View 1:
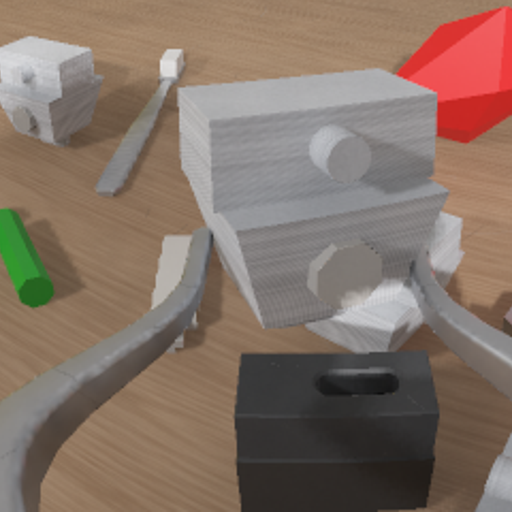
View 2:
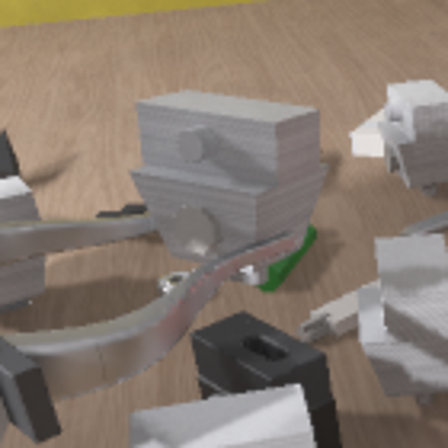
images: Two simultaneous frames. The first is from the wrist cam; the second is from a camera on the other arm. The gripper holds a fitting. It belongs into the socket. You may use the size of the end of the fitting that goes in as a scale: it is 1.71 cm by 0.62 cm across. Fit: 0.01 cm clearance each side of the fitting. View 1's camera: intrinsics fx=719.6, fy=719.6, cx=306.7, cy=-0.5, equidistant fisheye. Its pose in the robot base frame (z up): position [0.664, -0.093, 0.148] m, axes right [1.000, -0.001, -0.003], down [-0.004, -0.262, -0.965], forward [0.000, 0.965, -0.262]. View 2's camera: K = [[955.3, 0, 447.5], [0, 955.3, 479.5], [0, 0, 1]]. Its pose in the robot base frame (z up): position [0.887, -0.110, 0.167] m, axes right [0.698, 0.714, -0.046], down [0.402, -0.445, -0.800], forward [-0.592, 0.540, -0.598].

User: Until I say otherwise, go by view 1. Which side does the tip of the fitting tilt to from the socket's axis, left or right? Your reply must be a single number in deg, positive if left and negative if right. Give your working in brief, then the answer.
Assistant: Tip at (306, 315)
30 mm back along its center line: (305, 176)
If it were straight, that would be at (305, 186)
The difference has a component of 0.6 px left
At about 5.57 px/mm, that's 0.6 / 5.57 = 0.1 mm
Its tail end leans asin(0.1 / 30) = 0° that way
Answer: 0
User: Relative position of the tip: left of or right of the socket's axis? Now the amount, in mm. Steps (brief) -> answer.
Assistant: Tip at (306, 315), socket at (358, 381)
Gap along the axis ≈ 17.5 mm
Pushed straight in, it lands at (306, 375)
Its miss has a component of 51.7 px left
Scale that way ≈ 4.79 px/mm
Offset = 51.7 / 4.79 = 10.8 mm
Answer: Left, 10.8 mm
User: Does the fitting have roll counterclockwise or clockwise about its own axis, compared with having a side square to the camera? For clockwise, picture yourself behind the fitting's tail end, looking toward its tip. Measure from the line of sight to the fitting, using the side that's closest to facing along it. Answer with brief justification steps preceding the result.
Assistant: Across its tip, its midline runs from (267, 323) to (343, 306)
Square to the camera, that would run from (264, 314) to (347, 314)
So it's rolled about 23° counterclockwise
Answer: Counterclockwise
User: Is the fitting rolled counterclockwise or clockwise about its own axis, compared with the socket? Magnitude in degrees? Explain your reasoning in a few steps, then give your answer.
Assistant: Across its tip, its midline runs from (267, 323) to (343, 306)
Matched to the socket, that would run from (264, 314) to (347, 314)
So it's rolled about 23° counterclockwise
Answer: Counterclockwise, 23°
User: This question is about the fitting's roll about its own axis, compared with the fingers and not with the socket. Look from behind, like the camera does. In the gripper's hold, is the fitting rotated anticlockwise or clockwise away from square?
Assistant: It's rotated anticlockwise by 23 degrees.
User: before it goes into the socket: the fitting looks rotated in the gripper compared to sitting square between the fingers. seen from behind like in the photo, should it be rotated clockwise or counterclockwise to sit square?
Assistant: clockwise
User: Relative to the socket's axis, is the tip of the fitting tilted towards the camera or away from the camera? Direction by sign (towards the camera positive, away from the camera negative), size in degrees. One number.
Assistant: 8
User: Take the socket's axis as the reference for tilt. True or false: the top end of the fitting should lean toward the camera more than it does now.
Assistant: True
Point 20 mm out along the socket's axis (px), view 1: (361, 311)
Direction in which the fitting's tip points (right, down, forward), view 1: [0.00, 0.99, 0.13]
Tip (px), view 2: (239, 277)
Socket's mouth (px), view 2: (265, 347)
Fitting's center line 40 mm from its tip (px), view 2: (230, 130)
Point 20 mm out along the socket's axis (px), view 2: (253, 282)
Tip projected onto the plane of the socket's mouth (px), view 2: (249, 333)
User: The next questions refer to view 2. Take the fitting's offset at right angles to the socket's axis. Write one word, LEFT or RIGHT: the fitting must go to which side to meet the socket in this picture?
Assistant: RIGHT
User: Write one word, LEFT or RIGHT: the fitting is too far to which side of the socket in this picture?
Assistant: LEFT
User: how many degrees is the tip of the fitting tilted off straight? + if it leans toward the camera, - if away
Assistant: +4°
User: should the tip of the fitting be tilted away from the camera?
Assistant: yes
